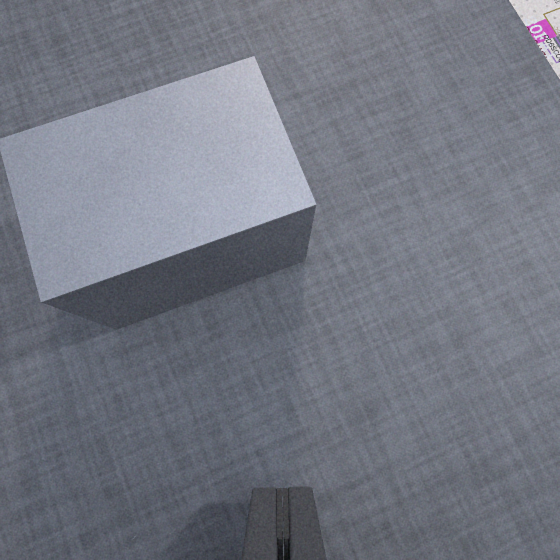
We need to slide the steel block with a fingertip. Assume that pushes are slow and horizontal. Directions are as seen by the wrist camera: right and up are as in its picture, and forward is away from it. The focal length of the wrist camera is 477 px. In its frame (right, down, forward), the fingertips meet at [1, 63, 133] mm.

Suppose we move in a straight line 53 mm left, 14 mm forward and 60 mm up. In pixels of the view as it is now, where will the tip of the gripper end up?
[111, 288]

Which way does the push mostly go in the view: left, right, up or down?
up

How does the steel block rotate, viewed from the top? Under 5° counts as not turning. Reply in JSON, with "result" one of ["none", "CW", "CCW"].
{"result": "CW"}
